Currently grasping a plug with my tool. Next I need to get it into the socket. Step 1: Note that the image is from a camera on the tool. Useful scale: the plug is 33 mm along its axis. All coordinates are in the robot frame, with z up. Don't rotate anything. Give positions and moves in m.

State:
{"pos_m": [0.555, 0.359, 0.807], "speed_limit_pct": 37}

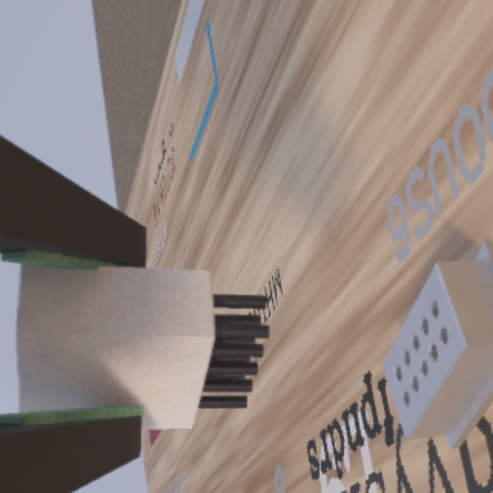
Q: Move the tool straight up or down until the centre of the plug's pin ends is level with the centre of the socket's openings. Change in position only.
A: [0.000, 0.000, -0.029]
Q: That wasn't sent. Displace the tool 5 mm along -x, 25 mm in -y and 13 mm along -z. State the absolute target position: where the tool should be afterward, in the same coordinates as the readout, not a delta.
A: [0.550, 0.334, 0.794]
